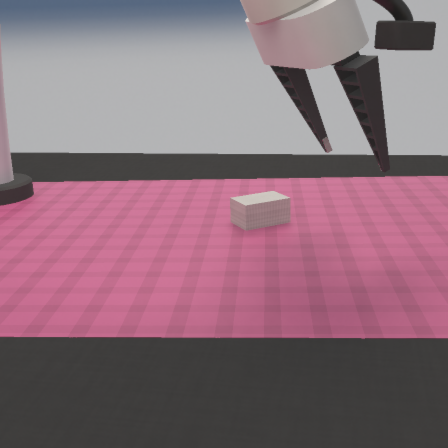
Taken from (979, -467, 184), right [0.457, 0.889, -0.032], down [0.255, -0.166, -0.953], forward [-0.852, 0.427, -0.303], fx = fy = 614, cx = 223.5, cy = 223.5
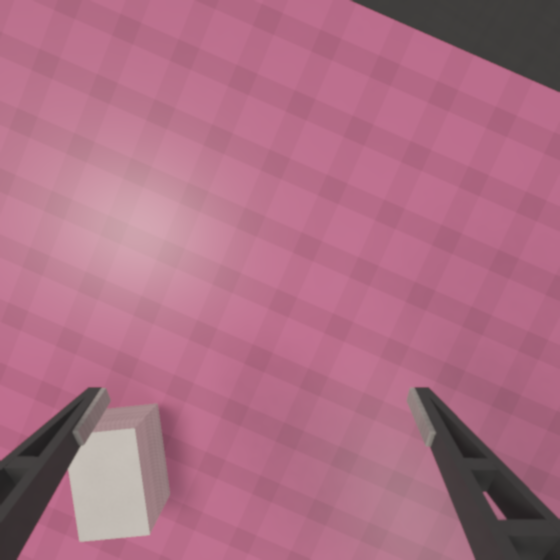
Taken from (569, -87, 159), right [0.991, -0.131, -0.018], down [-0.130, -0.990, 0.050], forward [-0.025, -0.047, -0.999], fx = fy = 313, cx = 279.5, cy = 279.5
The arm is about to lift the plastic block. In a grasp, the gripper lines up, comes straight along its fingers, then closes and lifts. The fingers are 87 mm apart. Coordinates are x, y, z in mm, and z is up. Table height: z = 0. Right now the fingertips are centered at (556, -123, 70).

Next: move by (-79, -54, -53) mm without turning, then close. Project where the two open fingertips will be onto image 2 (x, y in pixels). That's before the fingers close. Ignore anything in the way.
(28, 478) and (209, 479)

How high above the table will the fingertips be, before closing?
16 mm

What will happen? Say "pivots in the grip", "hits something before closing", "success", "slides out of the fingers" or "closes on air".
success

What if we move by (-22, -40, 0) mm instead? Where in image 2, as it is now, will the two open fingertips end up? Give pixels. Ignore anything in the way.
(58, 530) and (348, 533)

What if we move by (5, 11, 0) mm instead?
(119, 353) and (419, 352)

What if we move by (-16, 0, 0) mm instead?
(55, 400) and (351, 400)

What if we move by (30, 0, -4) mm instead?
(211, 376) and (501, 376)
